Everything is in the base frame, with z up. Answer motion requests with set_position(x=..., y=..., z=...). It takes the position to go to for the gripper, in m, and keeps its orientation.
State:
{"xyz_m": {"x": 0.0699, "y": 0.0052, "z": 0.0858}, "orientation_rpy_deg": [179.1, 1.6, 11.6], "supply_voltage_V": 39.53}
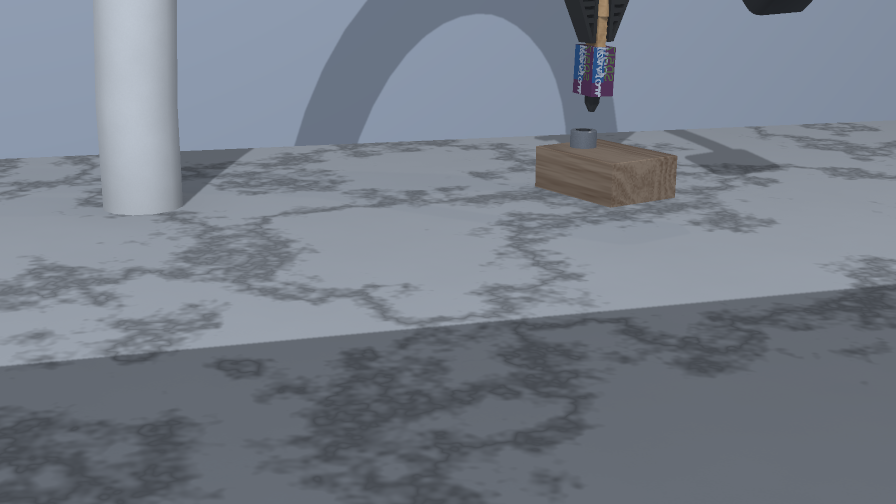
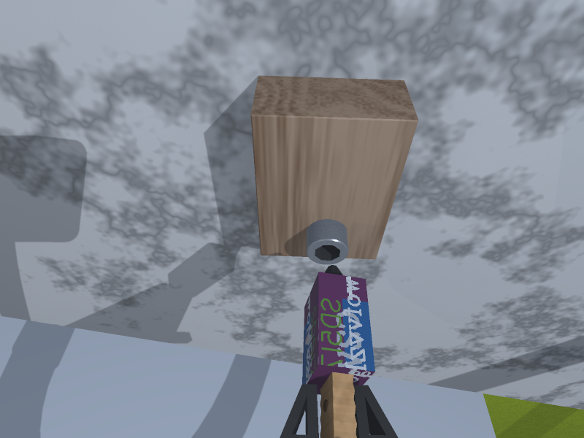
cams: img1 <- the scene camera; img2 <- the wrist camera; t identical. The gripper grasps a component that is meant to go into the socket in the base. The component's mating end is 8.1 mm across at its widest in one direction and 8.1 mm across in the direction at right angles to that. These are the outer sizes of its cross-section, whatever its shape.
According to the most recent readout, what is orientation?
[179.1, 1.6, 11.6]
